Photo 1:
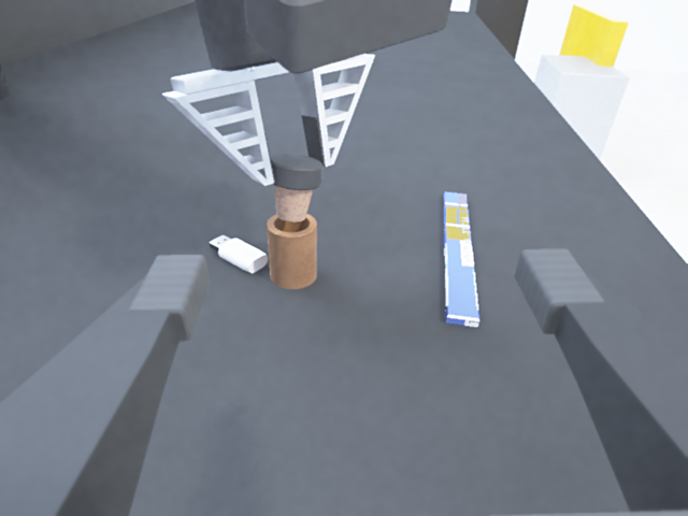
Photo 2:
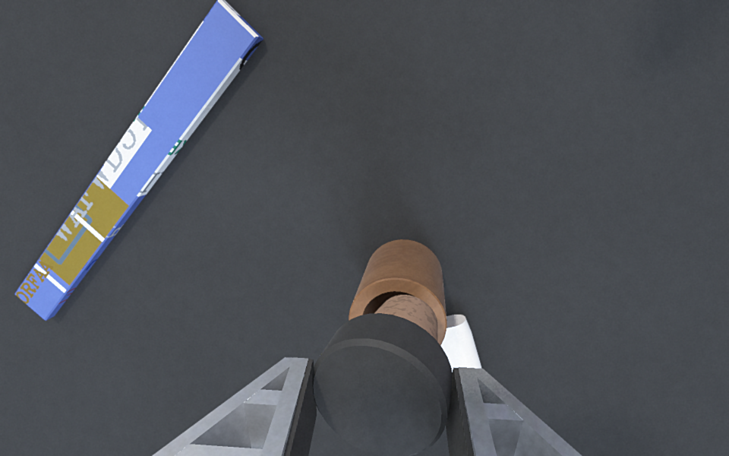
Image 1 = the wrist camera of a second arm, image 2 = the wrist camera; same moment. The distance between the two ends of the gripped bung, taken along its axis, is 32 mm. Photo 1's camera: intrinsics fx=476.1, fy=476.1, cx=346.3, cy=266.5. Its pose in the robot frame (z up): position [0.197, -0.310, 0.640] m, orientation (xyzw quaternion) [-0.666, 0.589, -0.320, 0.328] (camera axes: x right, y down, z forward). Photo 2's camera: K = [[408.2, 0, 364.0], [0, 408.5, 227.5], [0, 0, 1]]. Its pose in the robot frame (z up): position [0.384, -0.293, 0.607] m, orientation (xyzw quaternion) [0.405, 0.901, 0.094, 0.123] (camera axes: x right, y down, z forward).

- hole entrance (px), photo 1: (291, 223)
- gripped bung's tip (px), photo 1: (291, 216)
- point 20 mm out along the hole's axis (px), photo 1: (290, 192)
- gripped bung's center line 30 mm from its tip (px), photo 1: (296, 163)
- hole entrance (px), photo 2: (396, 324)
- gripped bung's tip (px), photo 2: (407, 321)
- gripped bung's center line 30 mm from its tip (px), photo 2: (376, 397)
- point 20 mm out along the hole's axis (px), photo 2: (391, 363)
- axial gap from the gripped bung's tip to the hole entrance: 8.5 mm
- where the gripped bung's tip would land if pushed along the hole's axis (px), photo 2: (409, 307)
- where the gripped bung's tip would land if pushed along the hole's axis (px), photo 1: (291, 228)
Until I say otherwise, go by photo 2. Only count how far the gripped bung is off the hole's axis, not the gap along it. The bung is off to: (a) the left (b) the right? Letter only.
b
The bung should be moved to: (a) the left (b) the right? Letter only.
a
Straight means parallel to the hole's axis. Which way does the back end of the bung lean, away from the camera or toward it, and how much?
Away from the camera, 4 degrees.
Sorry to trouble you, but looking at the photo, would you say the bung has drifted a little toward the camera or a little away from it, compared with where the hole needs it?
toward
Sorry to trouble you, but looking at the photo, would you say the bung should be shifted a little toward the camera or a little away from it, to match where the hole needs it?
away
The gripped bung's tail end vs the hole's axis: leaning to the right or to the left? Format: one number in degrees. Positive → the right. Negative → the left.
-9
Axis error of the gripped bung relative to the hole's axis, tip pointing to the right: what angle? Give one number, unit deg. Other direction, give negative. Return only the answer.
9
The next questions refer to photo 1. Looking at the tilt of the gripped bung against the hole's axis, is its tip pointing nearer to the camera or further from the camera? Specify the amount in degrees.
nearer, 8 degrees
